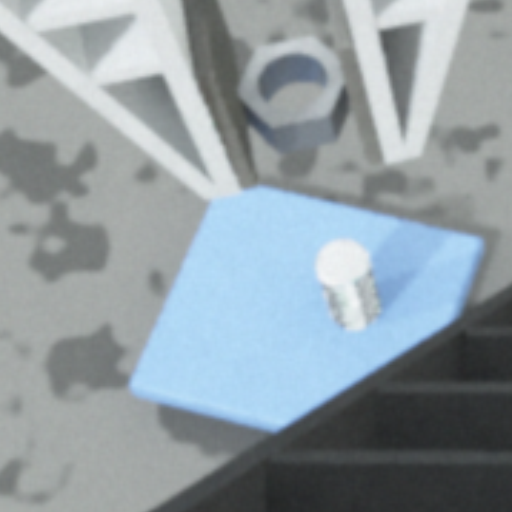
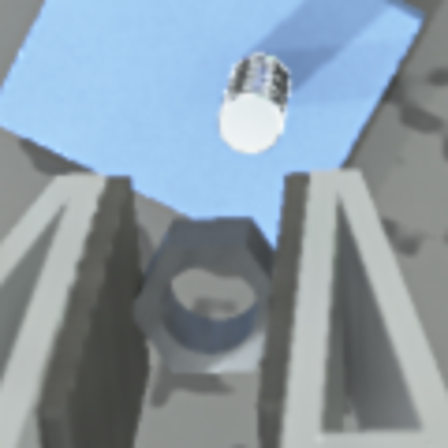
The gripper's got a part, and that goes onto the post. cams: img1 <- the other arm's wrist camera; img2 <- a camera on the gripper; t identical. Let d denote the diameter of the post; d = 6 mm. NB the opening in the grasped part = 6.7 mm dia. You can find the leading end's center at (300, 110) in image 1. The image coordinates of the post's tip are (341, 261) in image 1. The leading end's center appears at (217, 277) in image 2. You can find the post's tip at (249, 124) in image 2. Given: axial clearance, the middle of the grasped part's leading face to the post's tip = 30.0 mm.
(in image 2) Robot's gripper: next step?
It's lined up and straight, so guide it straight on.
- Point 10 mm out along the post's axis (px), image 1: (328, 215)
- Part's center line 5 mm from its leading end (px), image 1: (292, 81)
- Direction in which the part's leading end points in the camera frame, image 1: [0.02, 0.51, 0.86]
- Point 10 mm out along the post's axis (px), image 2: (239, 168)
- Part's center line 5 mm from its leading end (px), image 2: (209, 309)
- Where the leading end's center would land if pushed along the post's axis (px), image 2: (253, 123)
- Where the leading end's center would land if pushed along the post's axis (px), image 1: (344, 260)

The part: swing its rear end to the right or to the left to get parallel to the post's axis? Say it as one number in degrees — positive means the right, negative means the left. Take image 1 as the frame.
0

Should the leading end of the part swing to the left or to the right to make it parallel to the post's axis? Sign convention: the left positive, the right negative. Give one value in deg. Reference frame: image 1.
0

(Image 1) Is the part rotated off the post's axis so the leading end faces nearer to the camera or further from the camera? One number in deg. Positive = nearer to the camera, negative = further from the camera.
0
